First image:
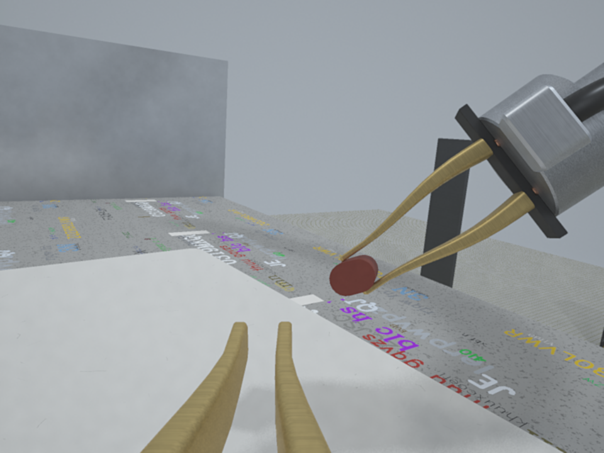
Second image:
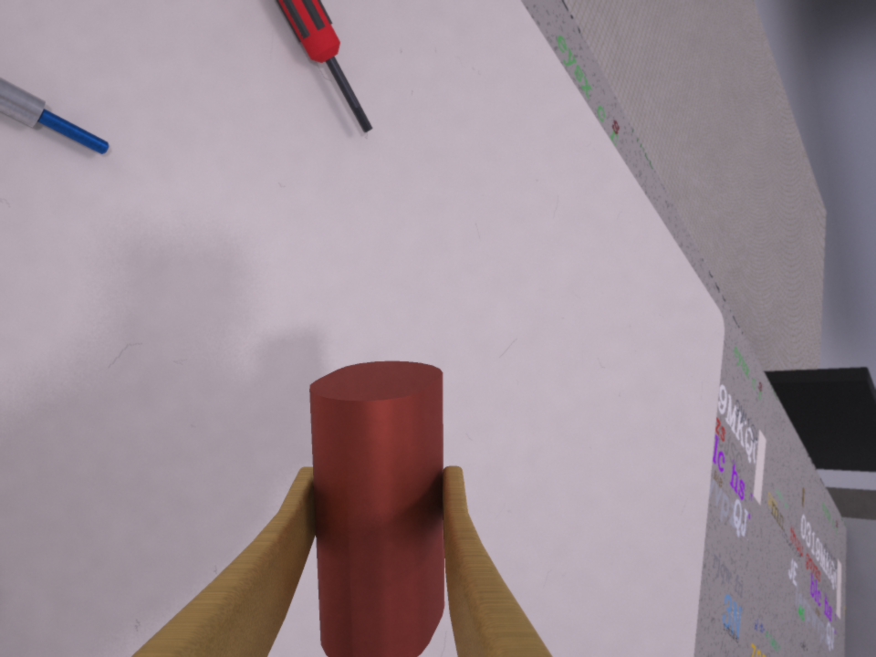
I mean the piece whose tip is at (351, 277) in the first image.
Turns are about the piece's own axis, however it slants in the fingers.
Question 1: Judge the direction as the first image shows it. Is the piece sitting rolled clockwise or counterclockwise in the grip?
clockwise
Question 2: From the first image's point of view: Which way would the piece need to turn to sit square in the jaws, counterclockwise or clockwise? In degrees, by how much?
counterclockwise, 18°
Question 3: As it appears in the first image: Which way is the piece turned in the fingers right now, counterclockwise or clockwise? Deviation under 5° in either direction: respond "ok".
clockwise
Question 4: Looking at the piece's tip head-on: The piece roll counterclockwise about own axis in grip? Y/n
no
